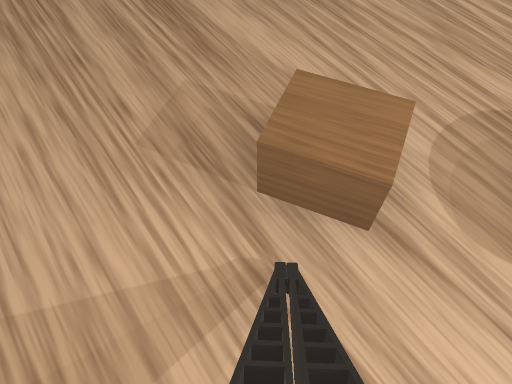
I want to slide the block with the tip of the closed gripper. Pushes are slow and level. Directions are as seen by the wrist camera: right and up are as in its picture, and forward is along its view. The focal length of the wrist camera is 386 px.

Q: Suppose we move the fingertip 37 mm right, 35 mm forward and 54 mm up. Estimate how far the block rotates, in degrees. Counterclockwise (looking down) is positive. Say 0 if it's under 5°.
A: 27

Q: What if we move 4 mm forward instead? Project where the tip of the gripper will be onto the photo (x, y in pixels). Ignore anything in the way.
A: (285, 267)
